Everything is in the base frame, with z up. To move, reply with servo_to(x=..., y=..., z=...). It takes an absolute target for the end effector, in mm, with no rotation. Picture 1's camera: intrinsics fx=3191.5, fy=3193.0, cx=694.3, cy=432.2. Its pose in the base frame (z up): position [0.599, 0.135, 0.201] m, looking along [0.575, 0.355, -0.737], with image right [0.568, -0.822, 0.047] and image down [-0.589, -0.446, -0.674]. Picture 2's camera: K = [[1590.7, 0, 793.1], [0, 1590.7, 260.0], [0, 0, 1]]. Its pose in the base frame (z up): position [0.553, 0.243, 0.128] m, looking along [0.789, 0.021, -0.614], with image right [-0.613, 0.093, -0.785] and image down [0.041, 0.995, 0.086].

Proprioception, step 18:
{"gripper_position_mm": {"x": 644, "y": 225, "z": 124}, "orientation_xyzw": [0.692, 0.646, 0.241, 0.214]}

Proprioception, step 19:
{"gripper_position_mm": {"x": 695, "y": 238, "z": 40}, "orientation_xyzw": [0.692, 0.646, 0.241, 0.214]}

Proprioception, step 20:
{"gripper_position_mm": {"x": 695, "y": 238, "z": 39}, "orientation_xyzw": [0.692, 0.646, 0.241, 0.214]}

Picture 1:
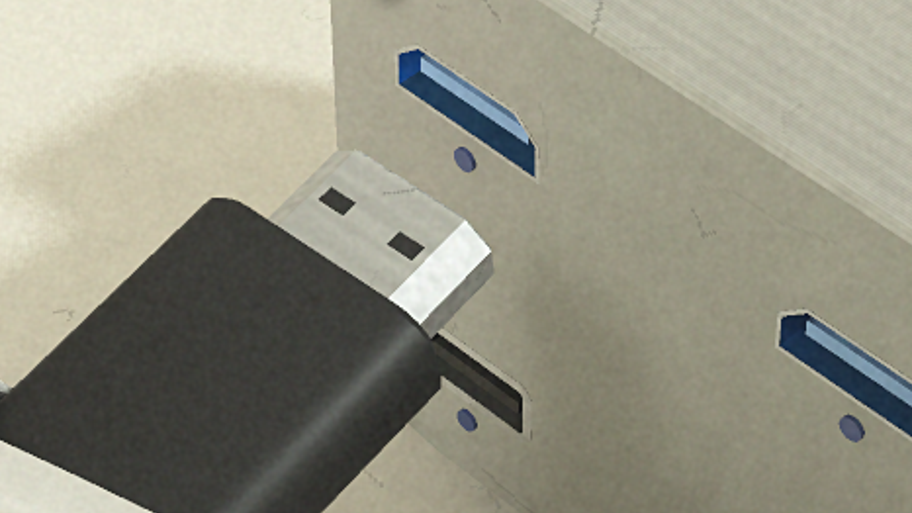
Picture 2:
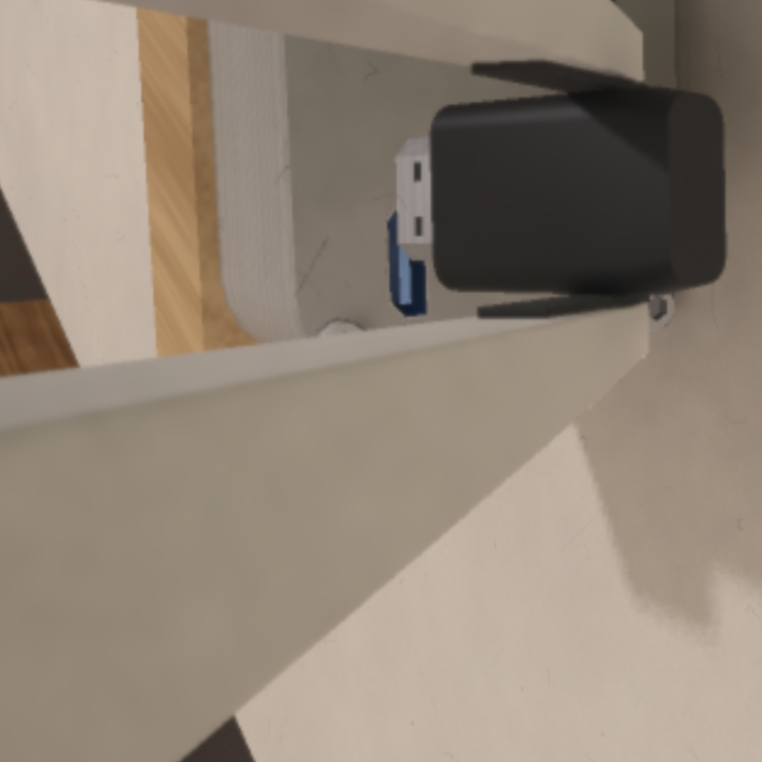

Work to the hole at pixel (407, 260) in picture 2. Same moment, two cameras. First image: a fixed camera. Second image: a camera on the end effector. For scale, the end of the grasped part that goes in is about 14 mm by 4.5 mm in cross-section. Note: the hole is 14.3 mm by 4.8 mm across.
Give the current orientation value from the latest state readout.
[0.692, 0.646, 0.241, 0.214]
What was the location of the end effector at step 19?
{"x": 695, "y": 238, "z": 40}
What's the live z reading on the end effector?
39
